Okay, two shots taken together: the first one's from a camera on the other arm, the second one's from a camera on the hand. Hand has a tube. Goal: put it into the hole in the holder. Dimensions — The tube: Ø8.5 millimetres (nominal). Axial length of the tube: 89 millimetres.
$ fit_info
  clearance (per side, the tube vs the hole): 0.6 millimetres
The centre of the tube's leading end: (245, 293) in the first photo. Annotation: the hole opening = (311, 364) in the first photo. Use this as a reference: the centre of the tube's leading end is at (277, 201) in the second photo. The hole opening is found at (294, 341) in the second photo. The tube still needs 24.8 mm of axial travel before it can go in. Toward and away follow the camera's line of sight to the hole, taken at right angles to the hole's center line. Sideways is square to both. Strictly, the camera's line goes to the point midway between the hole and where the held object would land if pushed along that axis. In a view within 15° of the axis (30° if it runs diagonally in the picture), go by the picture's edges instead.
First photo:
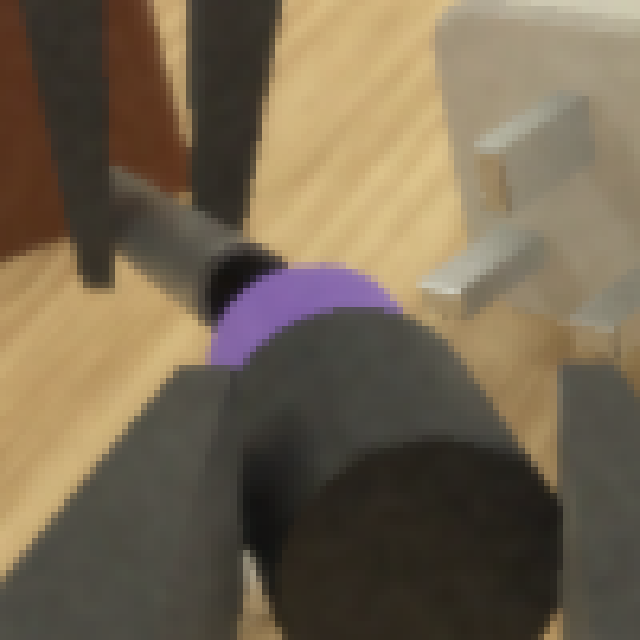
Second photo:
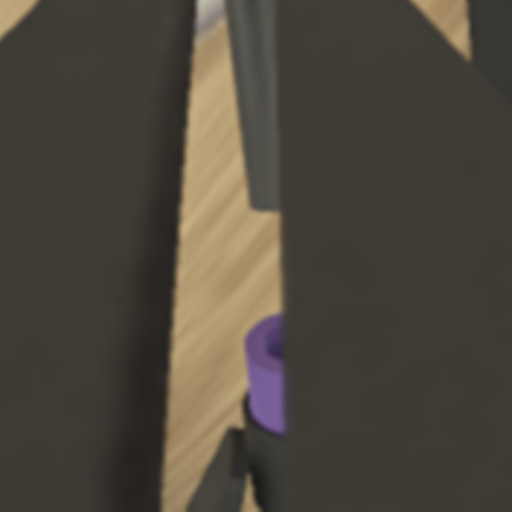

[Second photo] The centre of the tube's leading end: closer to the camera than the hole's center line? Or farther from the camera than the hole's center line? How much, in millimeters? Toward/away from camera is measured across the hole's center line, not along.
2.9 mm farther
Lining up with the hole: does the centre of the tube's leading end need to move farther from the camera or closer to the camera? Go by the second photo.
closer
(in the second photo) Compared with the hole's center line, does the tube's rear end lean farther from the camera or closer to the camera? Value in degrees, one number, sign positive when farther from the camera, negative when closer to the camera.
11
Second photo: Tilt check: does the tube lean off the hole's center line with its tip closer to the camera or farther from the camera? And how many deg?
11° closer
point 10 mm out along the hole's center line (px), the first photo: (287, 318)
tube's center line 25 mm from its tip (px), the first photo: (194, 259)
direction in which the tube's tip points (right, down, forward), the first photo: [0.28, 0.20, -0.94]
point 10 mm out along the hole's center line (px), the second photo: (291, 292)
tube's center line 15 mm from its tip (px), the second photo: (266, 103)
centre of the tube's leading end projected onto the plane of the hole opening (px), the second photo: (287, 330)
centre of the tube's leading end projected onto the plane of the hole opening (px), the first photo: (298, 402)
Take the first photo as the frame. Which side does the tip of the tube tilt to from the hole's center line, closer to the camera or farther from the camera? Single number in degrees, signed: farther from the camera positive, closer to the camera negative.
-9
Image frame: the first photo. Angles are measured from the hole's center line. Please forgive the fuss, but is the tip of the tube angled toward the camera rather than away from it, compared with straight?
Yes
